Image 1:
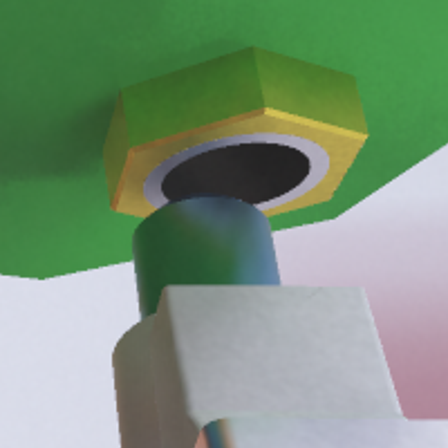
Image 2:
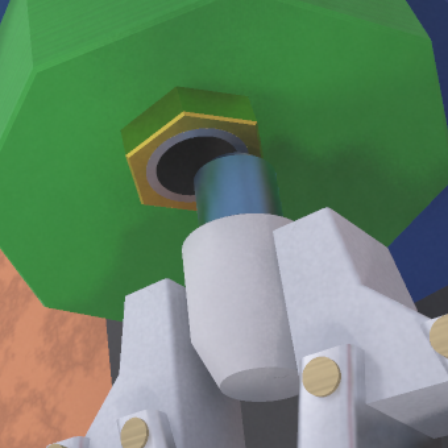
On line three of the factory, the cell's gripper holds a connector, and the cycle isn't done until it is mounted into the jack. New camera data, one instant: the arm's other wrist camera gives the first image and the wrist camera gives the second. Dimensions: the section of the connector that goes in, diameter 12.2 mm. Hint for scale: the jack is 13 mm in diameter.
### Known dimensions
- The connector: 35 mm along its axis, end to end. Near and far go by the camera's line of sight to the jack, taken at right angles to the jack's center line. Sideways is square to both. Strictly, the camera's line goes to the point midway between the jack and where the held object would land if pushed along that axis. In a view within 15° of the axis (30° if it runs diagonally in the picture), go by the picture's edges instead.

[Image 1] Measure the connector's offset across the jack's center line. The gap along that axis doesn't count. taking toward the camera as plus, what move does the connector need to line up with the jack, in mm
+3 mm
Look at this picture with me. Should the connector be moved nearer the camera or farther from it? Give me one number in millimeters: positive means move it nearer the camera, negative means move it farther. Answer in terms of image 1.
+3 mm
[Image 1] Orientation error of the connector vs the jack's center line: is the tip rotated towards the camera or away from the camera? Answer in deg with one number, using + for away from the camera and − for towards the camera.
+11
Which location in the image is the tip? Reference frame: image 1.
(198, 221)
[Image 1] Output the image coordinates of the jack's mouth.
(235, 177)
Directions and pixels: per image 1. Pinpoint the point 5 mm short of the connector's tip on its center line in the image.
(204, 266)
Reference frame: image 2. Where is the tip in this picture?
(232, 169)
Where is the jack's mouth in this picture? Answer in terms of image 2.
(197, 166)
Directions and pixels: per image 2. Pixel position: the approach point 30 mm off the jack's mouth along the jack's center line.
(240, 323)
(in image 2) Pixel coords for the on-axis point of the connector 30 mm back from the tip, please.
(259, 349)
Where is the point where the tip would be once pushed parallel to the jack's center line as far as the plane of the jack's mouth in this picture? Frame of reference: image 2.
(229, 159)
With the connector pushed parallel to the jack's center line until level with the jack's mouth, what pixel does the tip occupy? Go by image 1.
(194, 200)
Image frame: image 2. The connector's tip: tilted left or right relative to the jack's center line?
Right
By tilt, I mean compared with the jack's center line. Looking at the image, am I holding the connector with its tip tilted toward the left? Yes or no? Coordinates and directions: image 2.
No
